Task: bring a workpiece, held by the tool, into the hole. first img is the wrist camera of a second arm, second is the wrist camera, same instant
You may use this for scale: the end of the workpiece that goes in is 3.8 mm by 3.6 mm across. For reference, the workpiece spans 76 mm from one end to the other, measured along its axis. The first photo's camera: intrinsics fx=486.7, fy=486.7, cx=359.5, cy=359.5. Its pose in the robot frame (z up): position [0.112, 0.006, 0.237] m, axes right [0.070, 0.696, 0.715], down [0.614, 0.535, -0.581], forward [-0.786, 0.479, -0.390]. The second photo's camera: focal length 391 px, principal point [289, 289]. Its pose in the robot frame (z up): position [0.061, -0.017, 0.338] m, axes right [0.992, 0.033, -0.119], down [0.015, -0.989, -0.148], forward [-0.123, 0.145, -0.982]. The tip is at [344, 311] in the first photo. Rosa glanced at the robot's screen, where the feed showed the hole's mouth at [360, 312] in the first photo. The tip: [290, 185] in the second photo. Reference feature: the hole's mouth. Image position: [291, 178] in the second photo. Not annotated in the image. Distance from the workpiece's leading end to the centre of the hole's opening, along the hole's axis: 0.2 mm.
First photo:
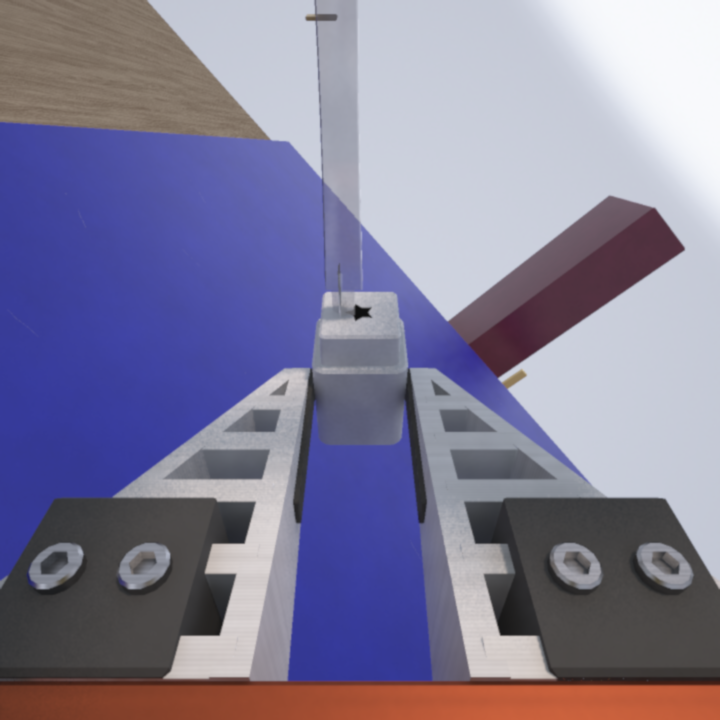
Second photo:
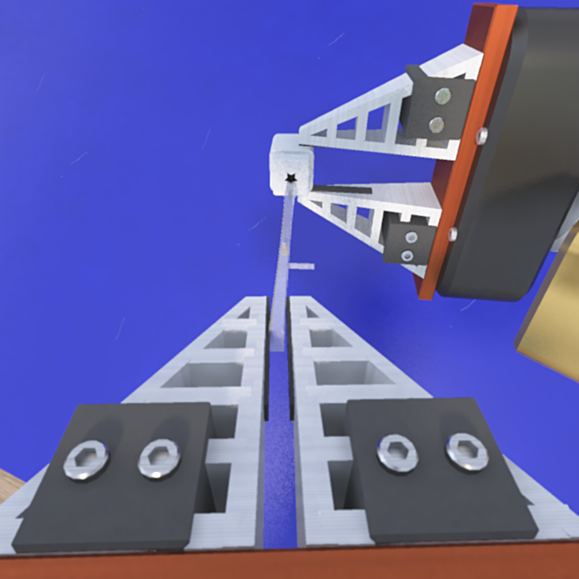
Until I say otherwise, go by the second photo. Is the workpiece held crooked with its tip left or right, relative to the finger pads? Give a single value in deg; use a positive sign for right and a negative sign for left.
4
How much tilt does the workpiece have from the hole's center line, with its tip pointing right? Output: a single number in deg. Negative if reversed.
0
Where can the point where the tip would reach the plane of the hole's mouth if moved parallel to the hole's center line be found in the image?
[290, 185]
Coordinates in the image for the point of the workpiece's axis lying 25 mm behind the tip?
[287, 218]
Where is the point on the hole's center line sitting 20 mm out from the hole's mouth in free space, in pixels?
[289, 203]
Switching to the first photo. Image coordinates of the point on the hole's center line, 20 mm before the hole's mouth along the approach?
[360, 194]
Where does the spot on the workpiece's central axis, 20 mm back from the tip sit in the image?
[341, 192]
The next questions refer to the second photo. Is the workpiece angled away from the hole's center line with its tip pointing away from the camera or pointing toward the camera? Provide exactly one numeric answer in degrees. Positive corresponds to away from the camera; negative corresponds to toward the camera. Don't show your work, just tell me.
0
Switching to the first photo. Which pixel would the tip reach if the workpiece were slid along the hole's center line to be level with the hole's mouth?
[344, 311]
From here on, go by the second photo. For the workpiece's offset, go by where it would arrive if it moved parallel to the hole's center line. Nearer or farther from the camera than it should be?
farther
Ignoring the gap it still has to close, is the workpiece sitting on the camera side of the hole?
No
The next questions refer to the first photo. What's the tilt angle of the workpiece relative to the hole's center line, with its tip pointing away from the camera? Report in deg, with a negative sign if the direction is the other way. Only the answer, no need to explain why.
0
